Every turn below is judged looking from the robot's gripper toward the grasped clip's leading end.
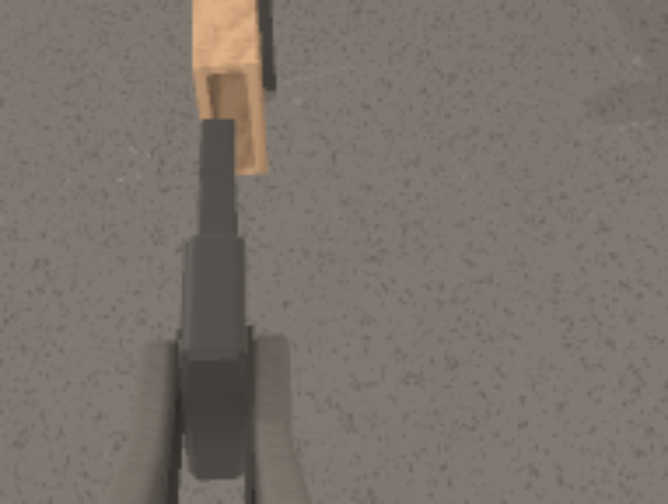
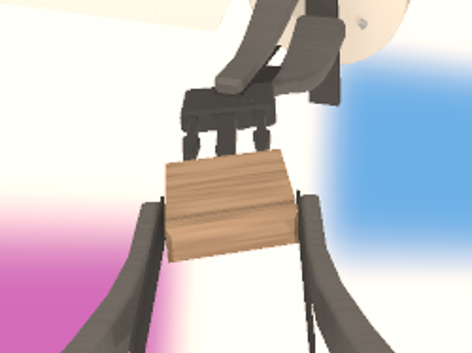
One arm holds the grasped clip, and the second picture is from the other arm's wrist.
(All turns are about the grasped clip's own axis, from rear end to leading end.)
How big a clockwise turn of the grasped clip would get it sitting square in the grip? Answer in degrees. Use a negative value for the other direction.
-1.7
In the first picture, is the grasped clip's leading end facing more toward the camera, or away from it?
away
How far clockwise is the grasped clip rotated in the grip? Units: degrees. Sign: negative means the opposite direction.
1.7
